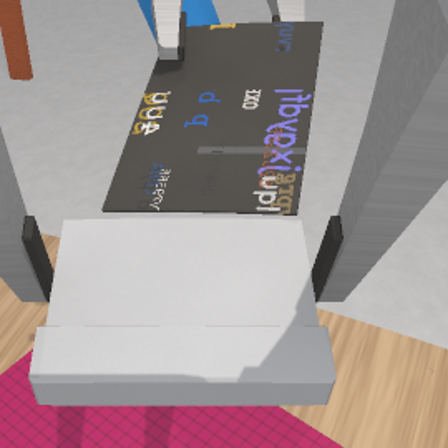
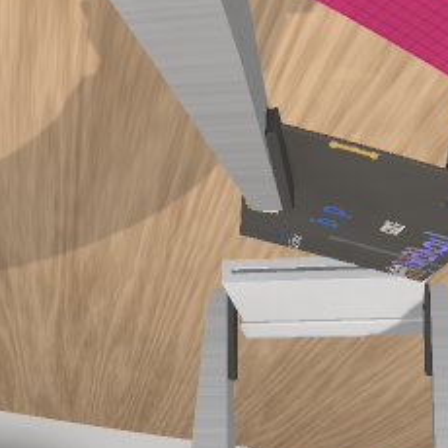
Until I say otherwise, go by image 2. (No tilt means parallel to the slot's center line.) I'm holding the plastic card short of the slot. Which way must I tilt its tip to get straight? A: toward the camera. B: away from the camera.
A
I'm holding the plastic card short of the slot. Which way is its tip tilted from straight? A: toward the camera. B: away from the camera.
B
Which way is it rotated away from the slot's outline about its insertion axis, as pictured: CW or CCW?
CW
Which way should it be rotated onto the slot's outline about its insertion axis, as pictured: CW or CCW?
CCW
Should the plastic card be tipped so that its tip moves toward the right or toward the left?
Its tip should move toward the right.
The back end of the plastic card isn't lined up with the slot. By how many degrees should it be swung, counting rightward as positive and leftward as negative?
-9°
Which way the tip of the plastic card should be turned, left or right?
It should be turned to the right.
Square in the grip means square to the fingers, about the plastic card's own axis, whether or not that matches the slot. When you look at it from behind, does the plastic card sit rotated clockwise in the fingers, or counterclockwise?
clockwise
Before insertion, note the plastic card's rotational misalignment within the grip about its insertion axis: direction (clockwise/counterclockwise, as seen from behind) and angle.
Clockwise, 14°
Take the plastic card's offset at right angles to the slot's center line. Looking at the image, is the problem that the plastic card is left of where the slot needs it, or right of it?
It's right of it.
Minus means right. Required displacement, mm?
3.3 mm
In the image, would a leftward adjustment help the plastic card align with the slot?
Yes
